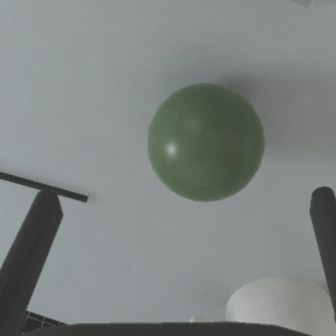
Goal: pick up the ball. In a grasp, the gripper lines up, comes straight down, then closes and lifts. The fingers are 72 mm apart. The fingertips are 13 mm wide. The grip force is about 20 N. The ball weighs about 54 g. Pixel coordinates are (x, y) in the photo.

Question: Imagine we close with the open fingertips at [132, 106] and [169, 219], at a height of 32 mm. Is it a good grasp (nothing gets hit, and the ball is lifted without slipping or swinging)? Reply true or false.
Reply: false
